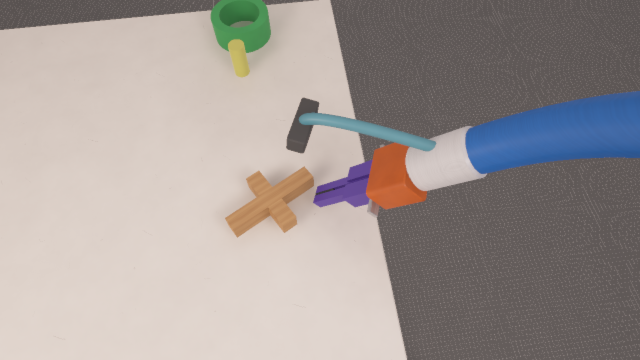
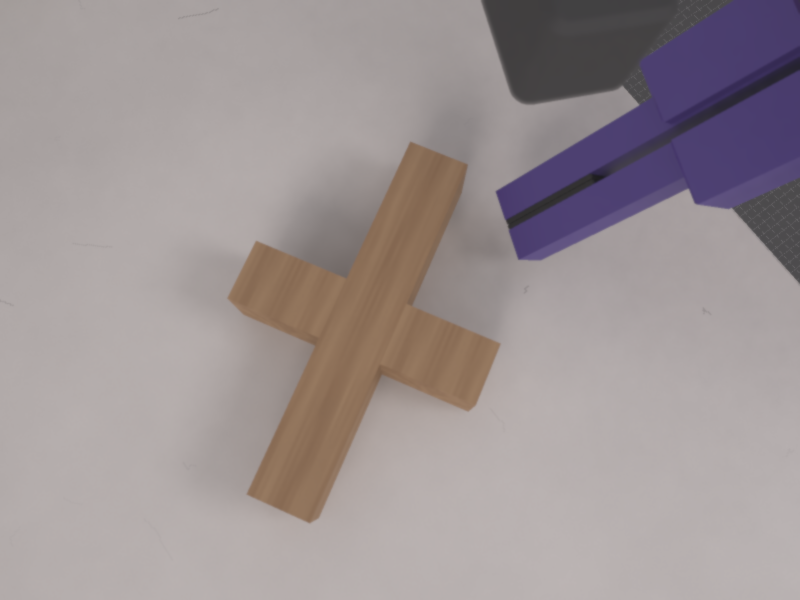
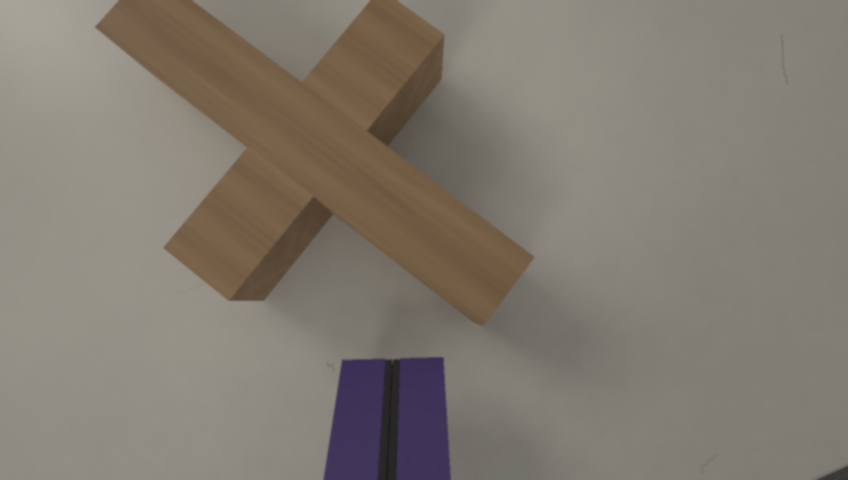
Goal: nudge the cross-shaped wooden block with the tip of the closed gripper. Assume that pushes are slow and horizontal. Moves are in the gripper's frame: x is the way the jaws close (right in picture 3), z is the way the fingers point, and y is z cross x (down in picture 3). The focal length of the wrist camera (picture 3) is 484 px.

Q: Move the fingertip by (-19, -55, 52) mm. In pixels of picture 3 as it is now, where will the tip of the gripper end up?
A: (328, 126)

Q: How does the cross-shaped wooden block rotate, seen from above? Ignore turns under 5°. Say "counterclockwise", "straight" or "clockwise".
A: counterclockwise

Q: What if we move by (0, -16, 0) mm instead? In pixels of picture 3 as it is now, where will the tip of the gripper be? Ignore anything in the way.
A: (390, 338)

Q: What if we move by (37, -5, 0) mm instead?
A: (524, 361)
